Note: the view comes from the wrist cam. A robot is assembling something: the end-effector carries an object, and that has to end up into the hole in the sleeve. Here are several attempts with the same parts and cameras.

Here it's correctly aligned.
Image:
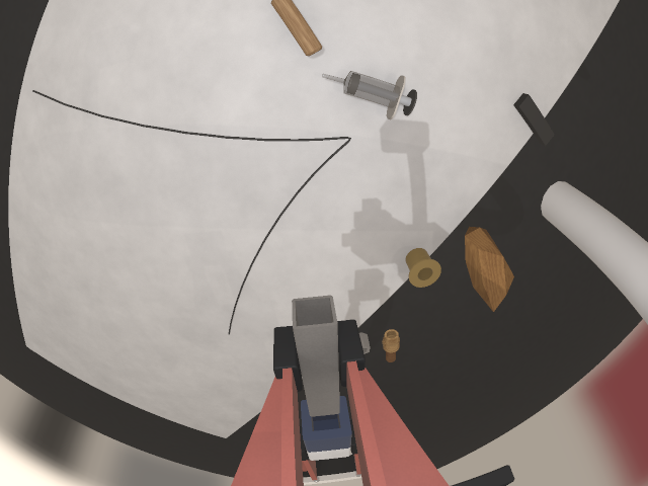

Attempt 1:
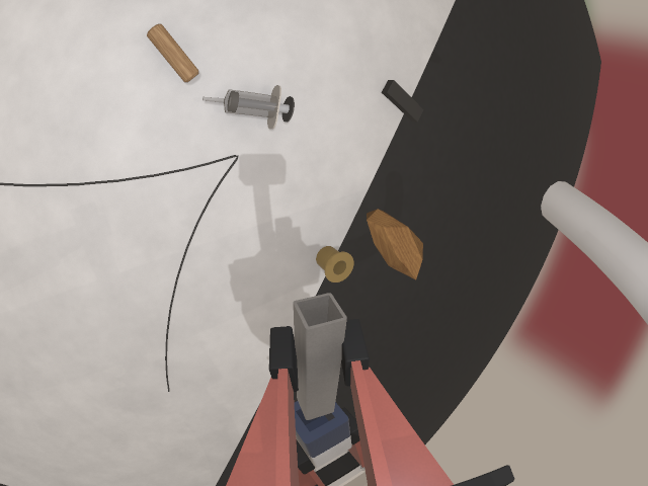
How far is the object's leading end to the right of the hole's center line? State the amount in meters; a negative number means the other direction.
0.0015
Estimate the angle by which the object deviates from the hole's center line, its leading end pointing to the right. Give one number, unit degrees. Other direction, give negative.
-8
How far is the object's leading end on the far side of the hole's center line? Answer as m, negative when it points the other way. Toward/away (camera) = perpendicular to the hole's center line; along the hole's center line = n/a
0.0004

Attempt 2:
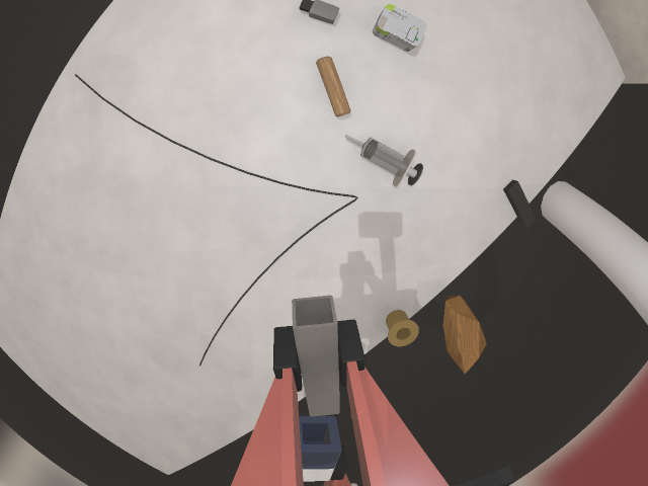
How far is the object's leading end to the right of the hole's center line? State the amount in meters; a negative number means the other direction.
0.0000
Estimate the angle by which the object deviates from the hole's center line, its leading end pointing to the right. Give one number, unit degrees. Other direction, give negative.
9
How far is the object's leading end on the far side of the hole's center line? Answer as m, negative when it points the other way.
0.0001

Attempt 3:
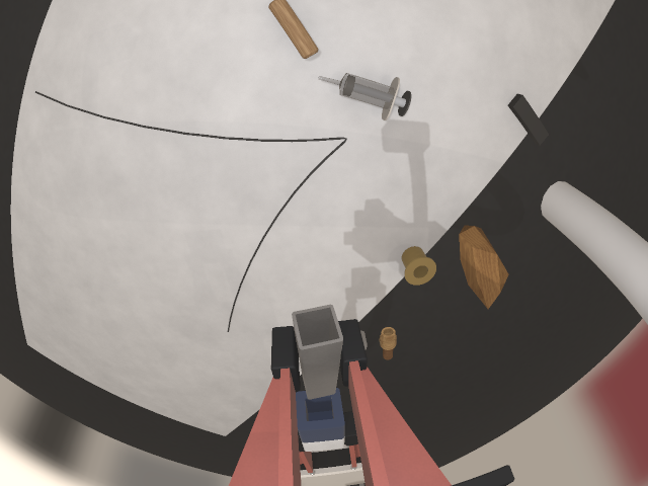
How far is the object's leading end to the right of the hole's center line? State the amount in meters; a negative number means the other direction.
0.0015
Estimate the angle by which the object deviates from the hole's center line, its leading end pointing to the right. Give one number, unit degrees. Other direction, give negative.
-1
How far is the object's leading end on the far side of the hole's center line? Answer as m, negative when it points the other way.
0.0044

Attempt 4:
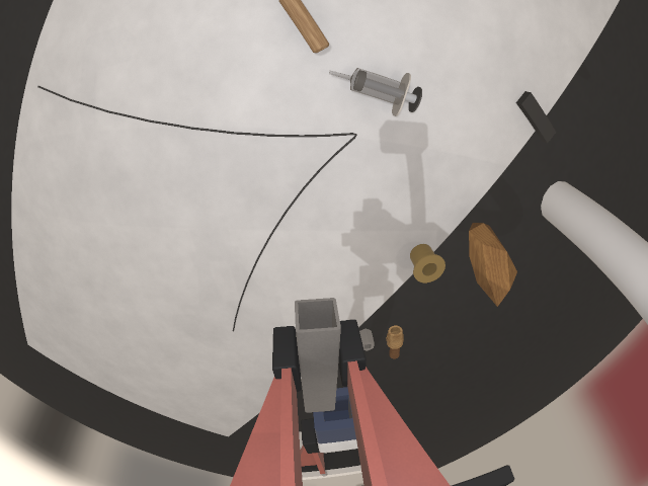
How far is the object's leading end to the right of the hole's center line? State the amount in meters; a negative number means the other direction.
-0.0090
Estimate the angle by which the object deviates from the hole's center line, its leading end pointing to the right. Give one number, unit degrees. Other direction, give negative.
-3
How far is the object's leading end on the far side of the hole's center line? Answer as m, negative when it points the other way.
-0.0016

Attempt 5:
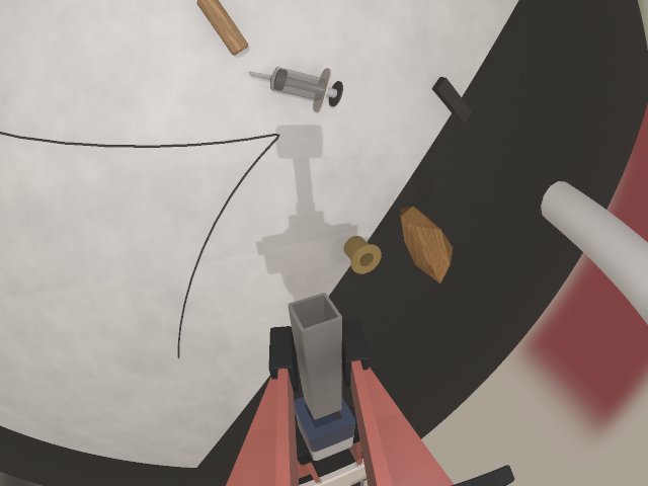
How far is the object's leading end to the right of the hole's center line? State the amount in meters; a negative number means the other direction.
0.0000
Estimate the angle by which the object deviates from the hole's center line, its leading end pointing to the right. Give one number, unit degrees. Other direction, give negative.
0
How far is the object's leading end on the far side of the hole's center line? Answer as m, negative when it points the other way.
0.0000

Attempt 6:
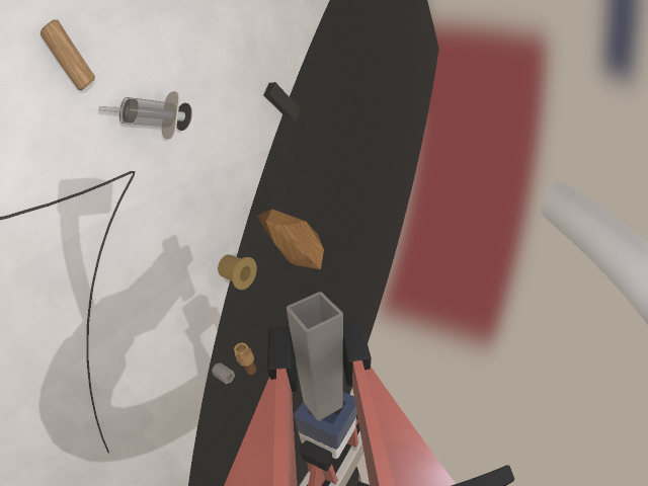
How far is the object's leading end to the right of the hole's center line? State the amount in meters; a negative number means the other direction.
-0.0019
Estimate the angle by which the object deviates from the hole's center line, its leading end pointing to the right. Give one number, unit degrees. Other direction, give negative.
0
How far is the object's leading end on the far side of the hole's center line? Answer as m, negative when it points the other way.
-0.0029

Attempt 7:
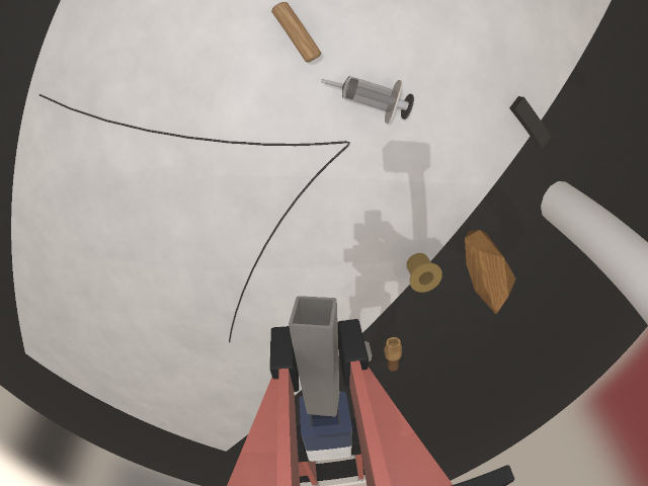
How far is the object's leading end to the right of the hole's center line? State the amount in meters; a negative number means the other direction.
0.0000
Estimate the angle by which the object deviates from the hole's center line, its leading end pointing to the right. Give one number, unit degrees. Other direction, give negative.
0
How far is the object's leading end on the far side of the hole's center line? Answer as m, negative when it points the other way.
0.0000
